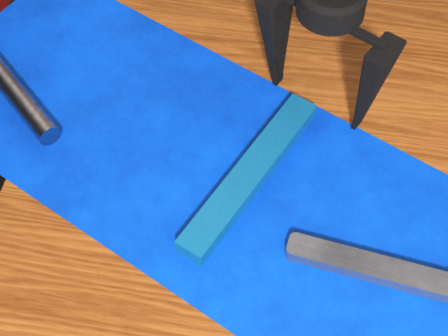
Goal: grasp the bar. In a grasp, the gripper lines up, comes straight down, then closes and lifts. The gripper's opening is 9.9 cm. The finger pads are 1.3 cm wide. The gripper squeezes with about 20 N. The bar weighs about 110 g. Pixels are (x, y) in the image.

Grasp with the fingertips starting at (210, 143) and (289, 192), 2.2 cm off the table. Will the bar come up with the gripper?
No.
